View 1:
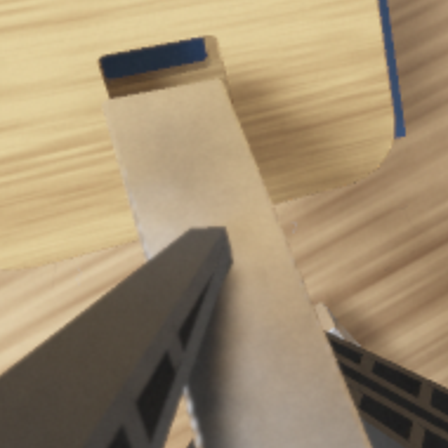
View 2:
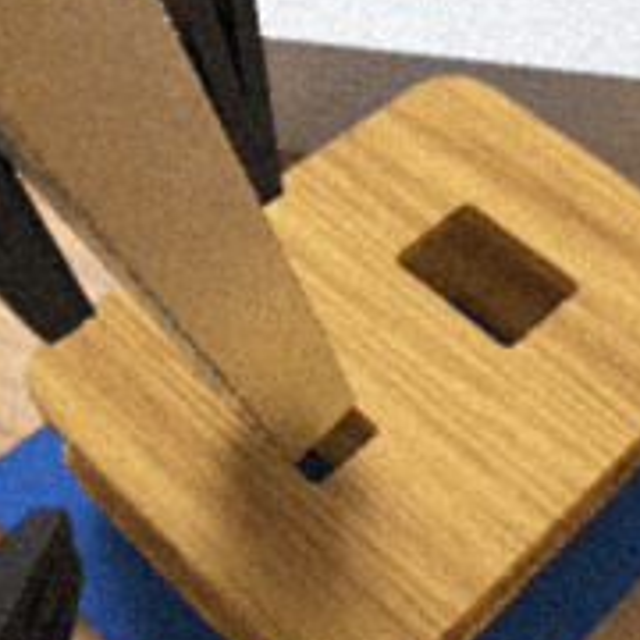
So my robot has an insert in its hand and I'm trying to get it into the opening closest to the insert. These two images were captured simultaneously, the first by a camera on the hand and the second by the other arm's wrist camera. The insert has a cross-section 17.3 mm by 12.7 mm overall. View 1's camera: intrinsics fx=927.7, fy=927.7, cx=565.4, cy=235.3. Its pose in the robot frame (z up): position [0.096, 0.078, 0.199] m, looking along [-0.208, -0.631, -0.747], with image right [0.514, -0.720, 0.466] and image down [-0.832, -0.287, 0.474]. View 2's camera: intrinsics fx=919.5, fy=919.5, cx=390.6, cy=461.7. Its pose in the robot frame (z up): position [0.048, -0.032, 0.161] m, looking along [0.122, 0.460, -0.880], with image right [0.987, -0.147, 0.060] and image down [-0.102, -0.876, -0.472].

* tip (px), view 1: [170, 120]
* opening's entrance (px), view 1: [168, 84]
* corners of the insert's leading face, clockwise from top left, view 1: [99, 99], [221, 76], [233, 139], [119, 163]
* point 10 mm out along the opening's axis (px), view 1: [178, 107]
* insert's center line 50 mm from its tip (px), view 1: [255, 369]
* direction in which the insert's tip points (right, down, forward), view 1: [-0.45, -0.69, 0.57]
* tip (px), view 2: [283, 392]
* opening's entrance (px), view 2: [306, 419]
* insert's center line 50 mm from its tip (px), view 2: [136, 182]
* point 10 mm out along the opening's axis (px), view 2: [304, 381]
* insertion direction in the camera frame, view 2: [-0.06, 0.47, 0.88]
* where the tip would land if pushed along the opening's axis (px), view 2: [286, 423]
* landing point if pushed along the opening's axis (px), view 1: [162, 101]
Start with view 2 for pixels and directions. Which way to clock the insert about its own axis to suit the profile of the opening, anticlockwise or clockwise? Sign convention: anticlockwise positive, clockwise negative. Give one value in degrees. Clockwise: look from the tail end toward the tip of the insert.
1
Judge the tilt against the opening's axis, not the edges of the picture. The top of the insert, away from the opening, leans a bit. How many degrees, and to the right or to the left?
12° to the left
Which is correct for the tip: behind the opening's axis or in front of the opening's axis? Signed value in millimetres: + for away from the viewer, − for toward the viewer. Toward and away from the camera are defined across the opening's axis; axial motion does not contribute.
-0.5
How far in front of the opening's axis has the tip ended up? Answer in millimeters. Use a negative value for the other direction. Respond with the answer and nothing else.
0.5
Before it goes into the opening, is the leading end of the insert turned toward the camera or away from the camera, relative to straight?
away
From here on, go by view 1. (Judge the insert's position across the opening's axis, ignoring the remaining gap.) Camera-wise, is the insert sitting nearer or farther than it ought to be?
farther
